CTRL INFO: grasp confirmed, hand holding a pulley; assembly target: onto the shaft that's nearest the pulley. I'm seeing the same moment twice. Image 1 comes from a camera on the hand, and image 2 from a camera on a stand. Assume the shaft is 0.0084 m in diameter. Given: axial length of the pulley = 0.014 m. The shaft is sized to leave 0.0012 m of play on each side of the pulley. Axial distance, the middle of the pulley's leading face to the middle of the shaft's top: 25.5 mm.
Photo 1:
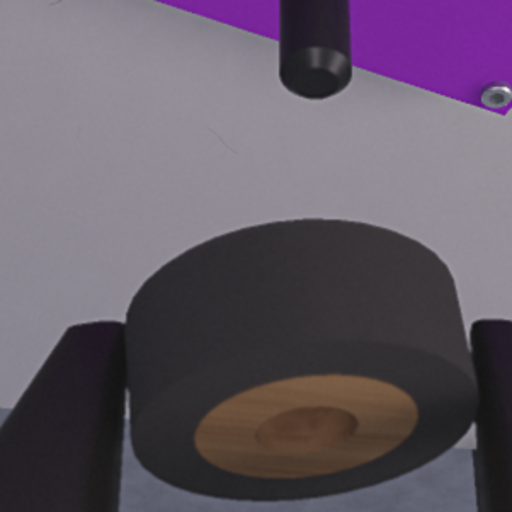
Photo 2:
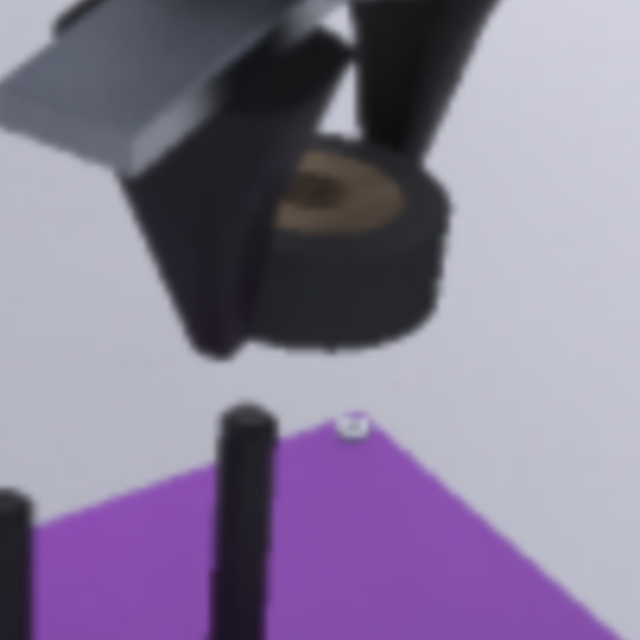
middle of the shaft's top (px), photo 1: (316, 83)
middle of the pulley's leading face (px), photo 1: (291, 313)
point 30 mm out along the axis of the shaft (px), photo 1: (321, 305)
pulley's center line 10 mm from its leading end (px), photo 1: (302, 393)
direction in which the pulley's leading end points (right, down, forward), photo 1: [-0.13, -0.86, 0.49]
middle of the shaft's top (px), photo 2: (248, 413)
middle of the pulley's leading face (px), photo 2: (300, 288)
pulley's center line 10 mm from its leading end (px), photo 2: (309, 220)
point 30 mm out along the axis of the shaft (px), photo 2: (258, 229)
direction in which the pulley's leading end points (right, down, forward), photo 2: [-0.10, 0.85, 0.51]
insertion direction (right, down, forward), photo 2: [-0.04, 0.81, 0.59]
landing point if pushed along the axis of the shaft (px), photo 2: (290, 445)
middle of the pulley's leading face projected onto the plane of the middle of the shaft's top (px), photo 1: (289, 133)
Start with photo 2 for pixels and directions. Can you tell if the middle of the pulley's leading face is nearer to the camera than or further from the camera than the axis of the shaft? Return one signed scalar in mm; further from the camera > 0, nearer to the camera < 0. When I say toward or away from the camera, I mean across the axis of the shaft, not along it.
-7
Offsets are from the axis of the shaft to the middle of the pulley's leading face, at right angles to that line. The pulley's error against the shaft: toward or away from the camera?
Toward
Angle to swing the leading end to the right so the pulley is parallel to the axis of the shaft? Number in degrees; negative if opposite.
3
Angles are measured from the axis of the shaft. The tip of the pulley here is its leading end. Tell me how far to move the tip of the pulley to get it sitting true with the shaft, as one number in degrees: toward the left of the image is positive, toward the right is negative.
-3°
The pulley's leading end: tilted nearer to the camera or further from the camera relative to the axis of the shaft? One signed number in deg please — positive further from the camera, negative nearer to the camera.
-5
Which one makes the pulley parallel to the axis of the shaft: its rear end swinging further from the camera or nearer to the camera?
nearer
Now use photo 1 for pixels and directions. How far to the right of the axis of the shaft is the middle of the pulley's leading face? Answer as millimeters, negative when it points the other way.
-3
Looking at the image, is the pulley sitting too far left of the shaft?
Yes
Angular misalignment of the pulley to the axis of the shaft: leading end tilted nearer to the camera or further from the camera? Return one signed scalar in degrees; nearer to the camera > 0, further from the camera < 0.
0
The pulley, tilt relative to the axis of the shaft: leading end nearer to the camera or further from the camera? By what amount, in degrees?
0°
